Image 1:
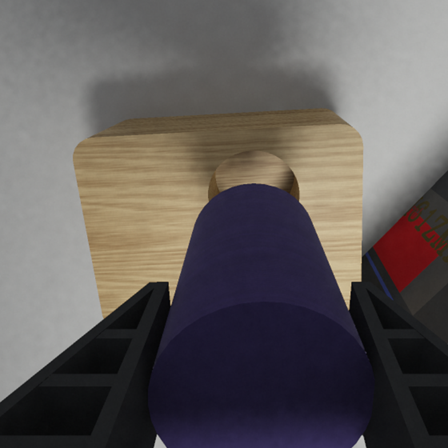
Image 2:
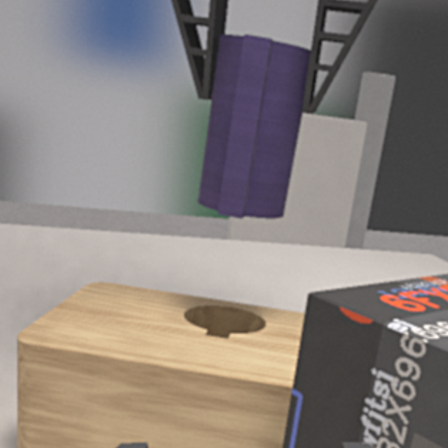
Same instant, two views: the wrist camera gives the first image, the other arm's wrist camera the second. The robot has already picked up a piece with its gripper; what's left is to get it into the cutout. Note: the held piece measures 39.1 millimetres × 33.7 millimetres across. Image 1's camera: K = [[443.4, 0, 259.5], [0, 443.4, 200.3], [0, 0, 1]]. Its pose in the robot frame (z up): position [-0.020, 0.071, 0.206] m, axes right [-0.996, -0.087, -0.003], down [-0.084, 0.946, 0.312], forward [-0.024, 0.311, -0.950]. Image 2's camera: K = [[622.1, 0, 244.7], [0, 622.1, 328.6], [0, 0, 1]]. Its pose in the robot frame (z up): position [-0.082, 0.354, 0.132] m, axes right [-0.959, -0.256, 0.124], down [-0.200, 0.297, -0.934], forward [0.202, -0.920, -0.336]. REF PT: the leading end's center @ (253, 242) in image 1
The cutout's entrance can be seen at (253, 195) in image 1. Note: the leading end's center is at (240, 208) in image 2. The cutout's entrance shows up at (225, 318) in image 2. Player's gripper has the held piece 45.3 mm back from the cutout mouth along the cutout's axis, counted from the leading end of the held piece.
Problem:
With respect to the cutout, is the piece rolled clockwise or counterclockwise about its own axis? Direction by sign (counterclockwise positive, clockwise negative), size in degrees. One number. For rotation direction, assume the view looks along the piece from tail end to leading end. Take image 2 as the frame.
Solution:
-3
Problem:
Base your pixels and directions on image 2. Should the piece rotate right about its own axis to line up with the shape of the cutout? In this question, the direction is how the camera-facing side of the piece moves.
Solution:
yes
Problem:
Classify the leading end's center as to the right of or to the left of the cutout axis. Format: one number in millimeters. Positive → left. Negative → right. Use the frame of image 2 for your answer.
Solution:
-0.9
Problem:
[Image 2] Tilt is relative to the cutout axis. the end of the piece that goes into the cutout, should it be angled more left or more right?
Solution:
right
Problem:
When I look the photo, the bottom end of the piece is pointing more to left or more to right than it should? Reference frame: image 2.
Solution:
left
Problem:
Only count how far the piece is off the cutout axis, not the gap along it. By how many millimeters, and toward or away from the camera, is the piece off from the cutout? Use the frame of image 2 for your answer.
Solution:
0.8 mm away from the camera.
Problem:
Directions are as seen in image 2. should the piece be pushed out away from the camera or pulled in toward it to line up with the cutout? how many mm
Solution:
pulled in toward the camera, 0.8 mm
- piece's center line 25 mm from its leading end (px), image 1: (256, 288)
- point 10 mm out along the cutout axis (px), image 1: (253, 204)
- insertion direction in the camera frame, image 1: [0.00, -0.31, 0.95]
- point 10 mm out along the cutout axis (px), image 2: (228, 295)
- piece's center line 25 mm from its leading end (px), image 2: (251, 141)
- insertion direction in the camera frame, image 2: [-0.12, 0.93, 0.34]
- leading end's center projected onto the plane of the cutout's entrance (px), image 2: (227, 318)
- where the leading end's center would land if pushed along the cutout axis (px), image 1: (255, 193)
